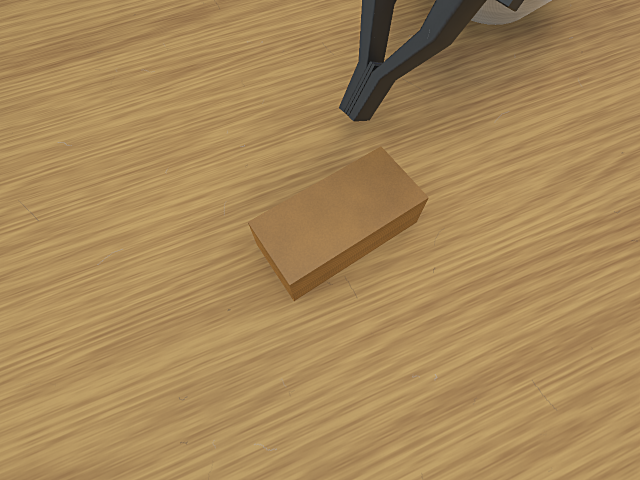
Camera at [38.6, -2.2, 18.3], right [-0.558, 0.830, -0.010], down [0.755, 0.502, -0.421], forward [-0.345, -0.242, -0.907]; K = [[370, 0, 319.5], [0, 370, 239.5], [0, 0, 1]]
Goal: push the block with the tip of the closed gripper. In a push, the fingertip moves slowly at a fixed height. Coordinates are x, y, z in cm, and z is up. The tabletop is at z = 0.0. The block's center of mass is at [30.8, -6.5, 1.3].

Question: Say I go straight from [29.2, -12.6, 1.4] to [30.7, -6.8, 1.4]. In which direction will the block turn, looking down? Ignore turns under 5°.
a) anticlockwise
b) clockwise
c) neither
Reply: c
